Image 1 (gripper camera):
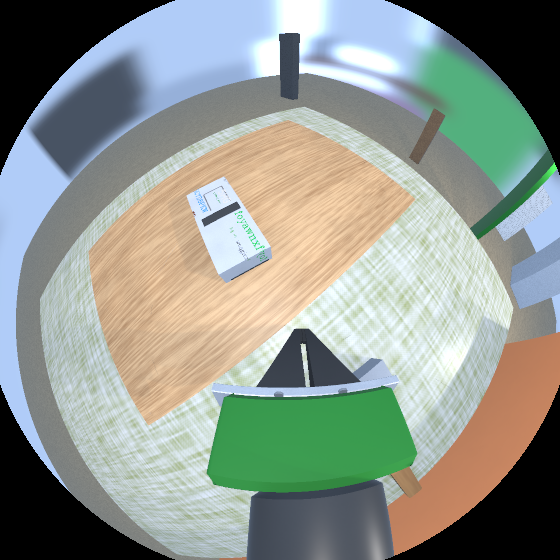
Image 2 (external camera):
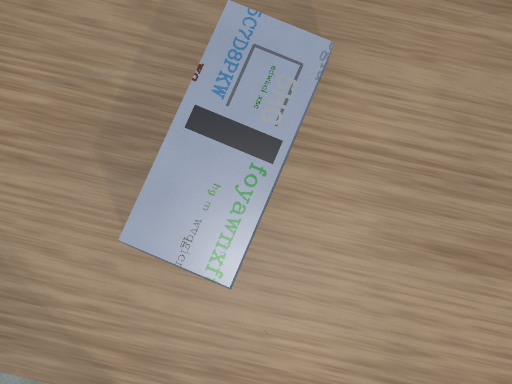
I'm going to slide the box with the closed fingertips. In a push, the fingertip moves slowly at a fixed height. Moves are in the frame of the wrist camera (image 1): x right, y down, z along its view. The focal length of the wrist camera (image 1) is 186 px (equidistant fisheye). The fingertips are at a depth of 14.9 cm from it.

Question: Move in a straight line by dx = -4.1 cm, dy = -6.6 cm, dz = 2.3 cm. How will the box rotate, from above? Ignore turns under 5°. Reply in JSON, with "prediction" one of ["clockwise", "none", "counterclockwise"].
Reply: {"prediction": "none"}
